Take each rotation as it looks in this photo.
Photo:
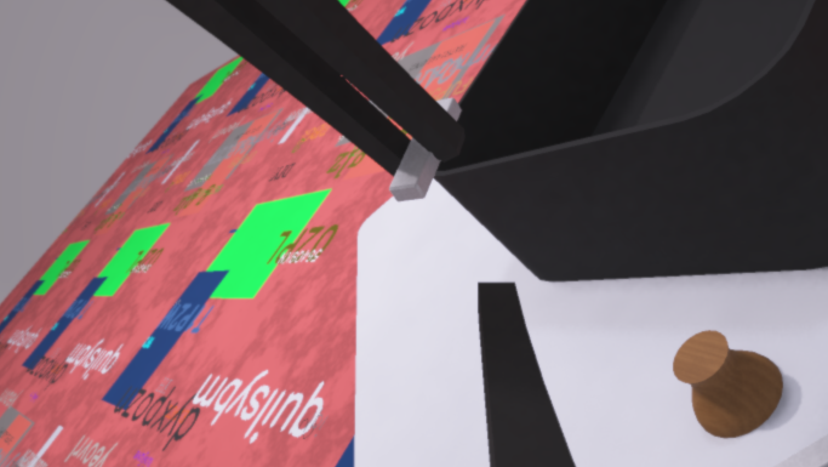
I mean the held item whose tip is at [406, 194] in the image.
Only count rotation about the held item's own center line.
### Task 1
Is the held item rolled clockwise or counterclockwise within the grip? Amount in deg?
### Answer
18° clockwise
